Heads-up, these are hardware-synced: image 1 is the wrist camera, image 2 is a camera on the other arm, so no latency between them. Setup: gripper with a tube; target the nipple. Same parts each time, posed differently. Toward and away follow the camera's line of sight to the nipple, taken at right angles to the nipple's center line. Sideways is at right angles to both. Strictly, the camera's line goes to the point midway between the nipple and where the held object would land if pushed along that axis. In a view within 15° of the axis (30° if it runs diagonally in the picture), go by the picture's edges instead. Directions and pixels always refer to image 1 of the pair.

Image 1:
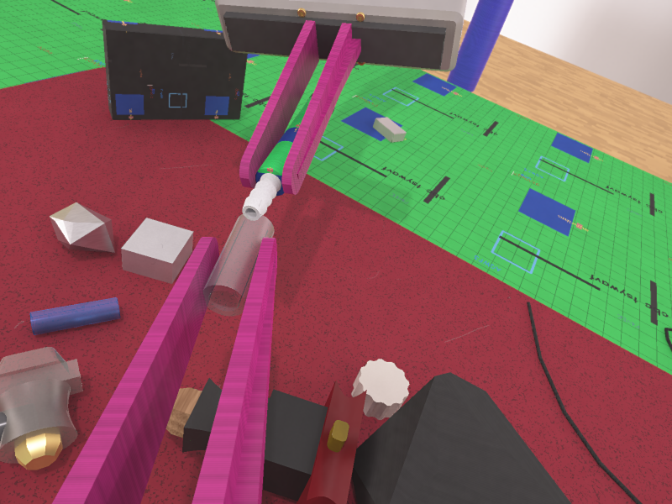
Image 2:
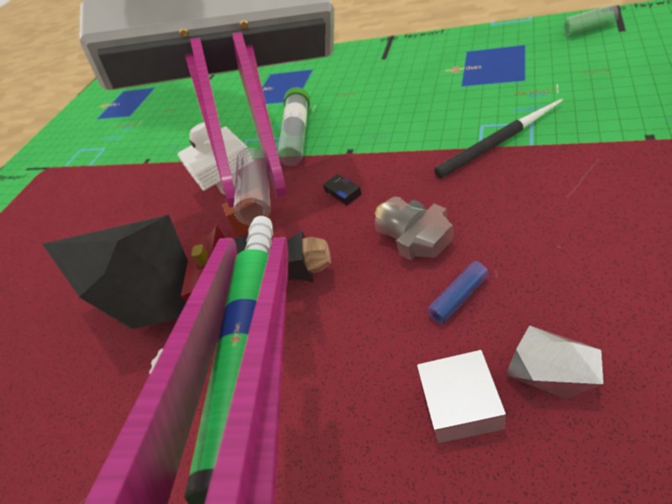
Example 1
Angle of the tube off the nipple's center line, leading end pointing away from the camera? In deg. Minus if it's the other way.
4

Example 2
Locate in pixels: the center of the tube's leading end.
[255, 227]

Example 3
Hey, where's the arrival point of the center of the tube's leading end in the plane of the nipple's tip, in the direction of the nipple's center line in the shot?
[262, 215]

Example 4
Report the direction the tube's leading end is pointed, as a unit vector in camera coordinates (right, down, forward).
[0.14, -0.66, 0.74]

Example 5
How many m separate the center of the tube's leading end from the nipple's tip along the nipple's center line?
0.0081 m

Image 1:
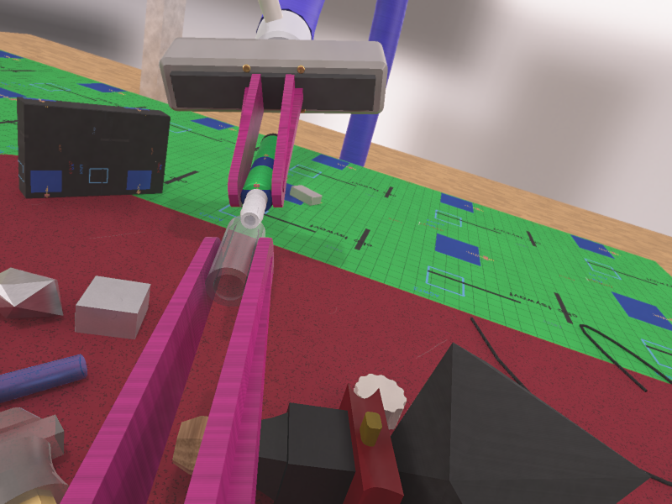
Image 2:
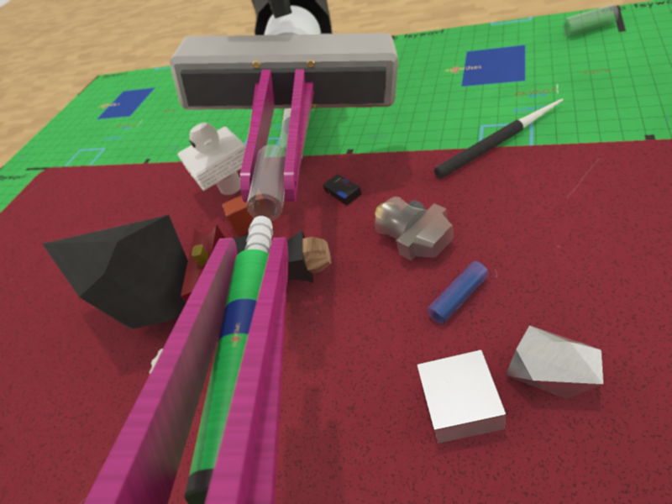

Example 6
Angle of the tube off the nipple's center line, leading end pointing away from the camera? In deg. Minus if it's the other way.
0

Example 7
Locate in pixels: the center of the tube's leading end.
[246, 231]

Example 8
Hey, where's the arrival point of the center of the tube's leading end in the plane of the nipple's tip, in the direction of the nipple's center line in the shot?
[250, 220]

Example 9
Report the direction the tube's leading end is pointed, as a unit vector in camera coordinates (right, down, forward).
[-0.02, -0.50, 0.87]

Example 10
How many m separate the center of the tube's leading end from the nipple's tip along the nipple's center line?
0.0105 m

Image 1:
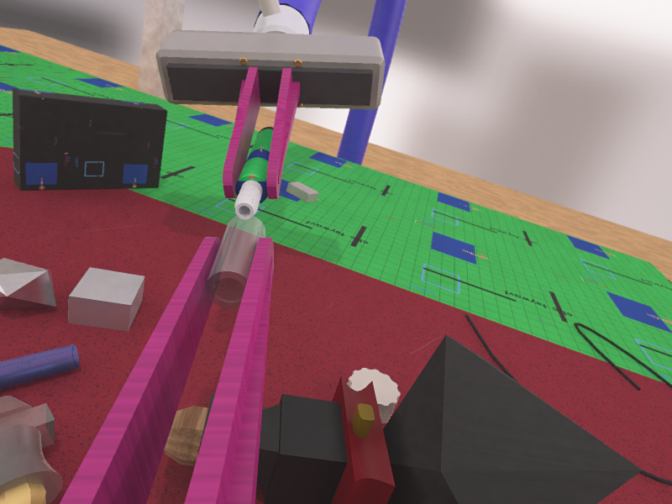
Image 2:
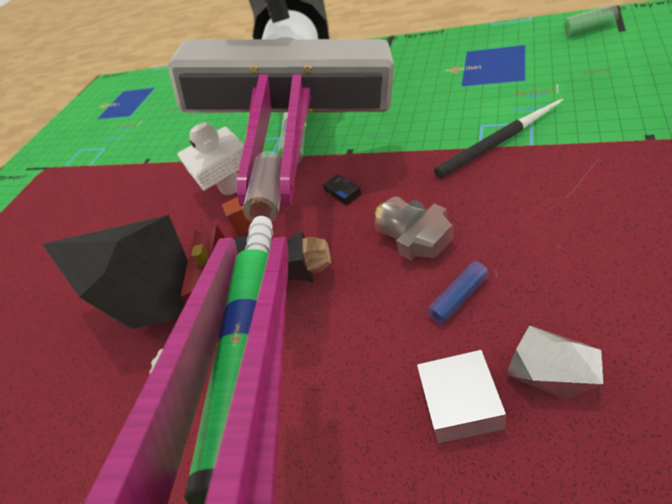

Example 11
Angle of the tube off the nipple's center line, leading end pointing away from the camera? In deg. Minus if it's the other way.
-2

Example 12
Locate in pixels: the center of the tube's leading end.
[246, 230]

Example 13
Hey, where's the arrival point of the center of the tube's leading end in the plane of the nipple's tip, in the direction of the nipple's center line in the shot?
[250, 218]

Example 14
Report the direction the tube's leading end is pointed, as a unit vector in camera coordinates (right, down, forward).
[-0.02, -0.53, 0.85]

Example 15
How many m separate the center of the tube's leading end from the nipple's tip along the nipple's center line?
0.0122 m

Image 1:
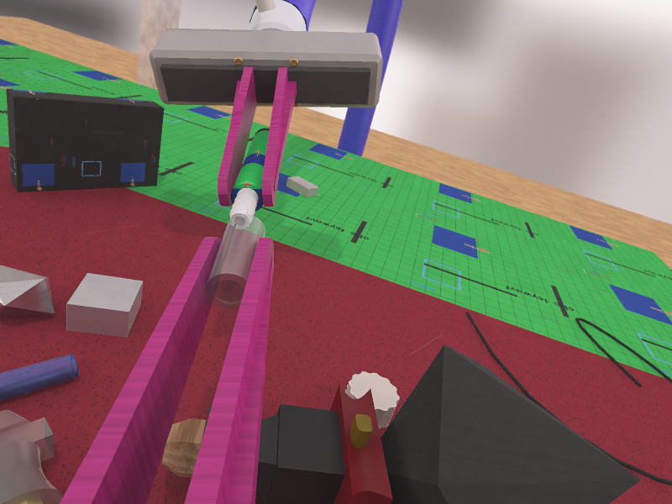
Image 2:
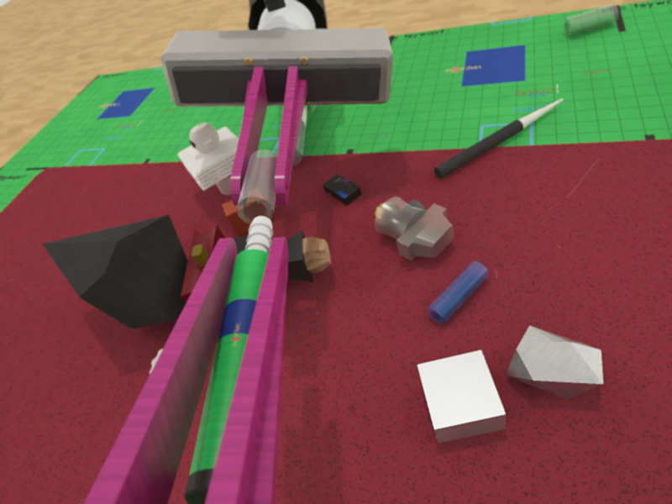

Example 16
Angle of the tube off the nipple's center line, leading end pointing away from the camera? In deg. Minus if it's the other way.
-2

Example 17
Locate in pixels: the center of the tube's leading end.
[246, 230]

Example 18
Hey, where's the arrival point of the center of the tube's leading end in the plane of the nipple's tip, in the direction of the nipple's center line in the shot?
[248, 221]

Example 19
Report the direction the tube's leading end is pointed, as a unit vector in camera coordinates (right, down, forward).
[-0.02, -0.55, 0.83]

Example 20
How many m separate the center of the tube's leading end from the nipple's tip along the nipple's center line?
0.0080 m

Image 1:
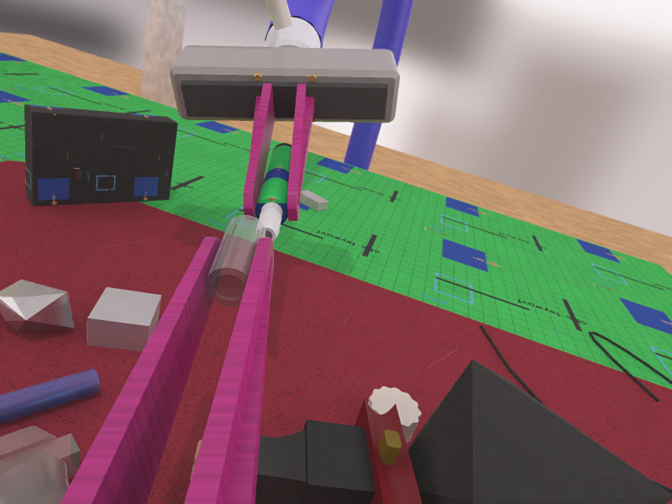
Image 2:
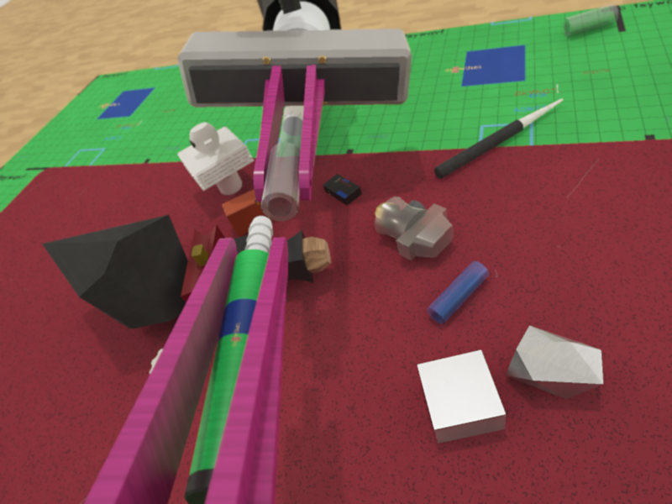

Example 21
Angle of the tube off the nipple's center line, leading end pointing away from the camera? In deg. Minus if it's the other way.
0

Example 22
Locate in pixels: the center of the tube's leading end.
[246, 231]

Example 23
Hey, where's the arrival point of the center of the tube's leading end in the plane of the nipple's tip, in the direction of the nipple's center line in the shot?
[248, 226]

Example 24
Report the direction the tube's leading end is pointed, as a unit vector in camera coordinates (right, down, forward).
[-0.02, -0.50, 0.87]

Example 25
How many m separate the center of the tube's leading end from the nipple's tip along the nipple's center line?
0.0051 m
